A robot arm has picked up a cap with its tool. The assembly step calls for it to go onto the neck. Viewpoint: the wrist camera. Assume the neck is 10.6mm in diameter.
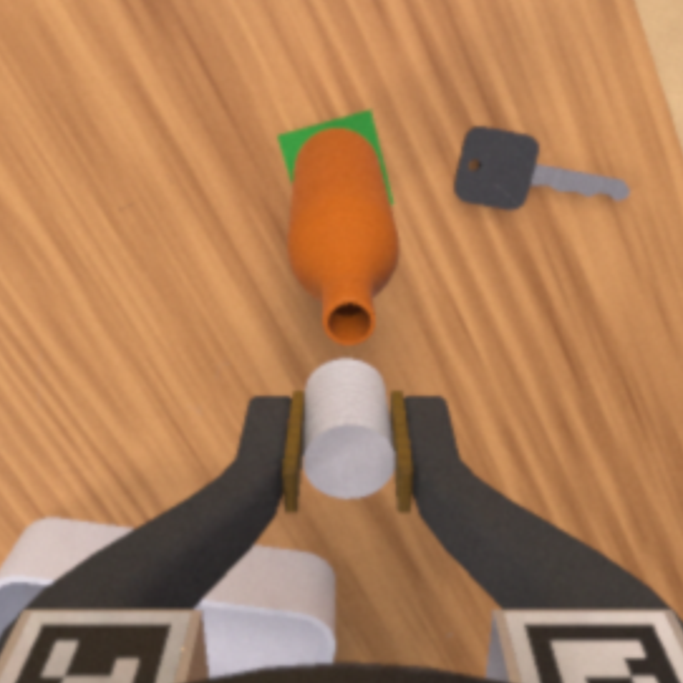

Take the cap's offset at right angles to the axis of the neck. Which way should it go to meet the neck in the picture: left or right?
Right
